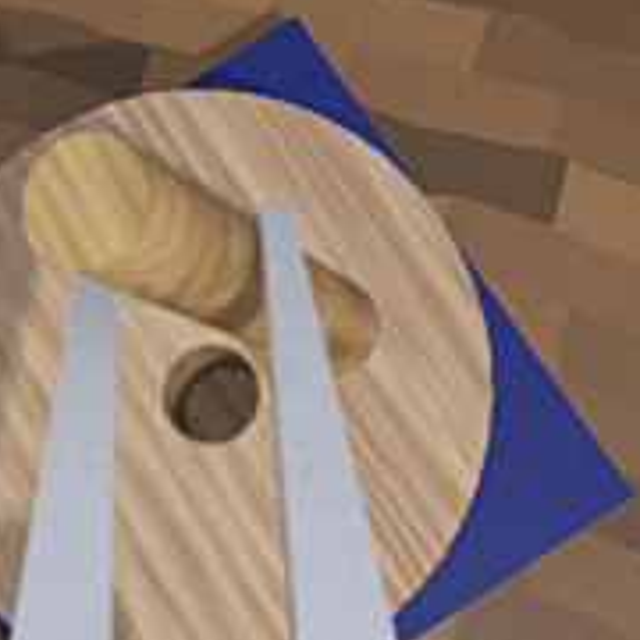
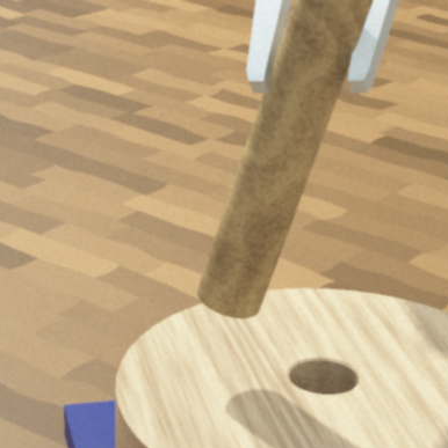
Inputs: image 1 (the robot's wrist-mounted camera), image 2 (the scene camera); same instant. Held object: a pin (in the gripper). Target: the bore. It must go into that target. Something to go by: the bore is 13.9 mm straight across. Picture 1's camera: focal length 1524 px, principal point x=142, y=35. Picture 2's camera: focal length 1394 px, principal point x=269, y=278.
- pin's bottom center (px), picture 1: x=334, y=326
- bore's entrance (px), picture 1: x=210, y=393
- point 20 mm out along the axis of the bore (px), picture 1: x=193, y=374
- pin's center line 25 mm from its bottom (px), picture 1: x=272, y=295
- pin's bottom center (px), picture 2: x=228, y=299
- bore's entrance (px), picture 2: x=324, y=375
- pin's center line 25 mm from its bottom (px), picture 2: x=267, y=188
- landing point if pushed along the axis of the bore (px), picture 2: x=225, y=373
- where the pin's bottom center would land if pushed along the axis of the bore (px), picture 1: x=338, y=345
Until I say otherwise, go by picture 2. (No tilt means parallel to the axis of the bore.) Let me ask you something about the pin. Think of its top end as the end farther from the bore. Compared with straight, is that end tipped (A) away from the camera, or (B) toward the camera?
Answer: B
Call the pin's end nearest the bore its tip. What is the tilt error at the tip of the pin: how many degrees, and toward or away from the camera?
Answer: 4° away from the camera
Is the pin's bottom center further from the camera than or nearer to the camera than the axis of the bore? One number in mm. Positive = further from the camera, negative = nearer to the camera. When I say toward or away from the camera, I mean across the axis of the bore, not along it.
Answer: -1.7
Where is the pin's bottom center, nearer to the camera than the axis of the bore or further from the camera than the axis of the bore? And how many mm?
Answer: 1.7 mm nearer
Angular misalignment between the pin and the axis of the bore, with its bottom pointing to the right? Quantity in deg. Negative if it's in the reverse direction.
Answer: -15
